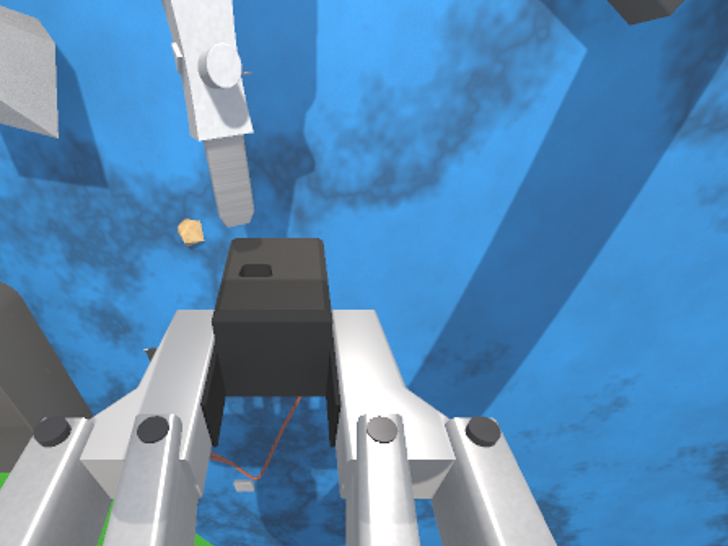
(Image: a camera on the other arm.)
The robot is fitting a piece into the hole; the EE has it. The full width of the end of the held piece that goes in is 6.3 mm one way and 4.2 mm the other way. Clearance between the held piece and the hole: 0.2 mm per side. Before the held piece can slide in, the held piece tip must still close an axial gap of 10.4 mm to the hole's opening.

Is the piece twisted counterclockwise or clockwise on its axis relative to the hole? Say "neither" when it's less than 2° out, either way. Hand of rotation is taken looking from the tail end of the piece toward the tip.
Counterclockwise
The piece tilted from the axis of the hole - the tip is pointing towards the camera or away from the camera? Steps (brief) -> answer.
If it were straight, the piece would be seen about 65° from end-on
It's seen about 73° from end-on
Its tail end leans 73 - 65 = 8° away from the camera, so its tip points towards the camera
Final answer: Towards
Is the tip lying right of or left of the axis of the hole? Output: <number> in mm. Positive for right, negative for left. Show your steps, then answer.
Tip at x=237, y=222, hole at x=256, y=270
Gap along the axis ≈ 10.4 mm
Pushed straight in, it lands at x=242, y=273
Its miss has a component of 13.5 px left
Scale that way ≈ 5.01 px/mm
Offset = 13.5 / 5.01 = 2.7 mm
Final answer: -2.7
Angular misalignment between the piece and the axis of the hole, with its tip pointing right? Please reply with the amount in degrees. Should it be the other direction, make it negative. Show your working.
Tip at x=237, y=222
20 mm back along its center line: x=211, y=83
If it were straight, that would be at x=221, y=85
The difference has a component of 10.3 px left
At about 7.06 px/mm, that's 10.3 / 7.06 = 1.5 mm
Its tail end leans asin(1.5 / 20) = 4° that way, so its tip points right
Final answer: 4
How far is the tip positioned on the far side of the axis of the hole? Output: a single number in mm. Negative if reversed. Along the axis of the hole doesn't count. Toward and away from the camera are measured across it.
-0.7
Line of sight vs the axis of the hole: 59°
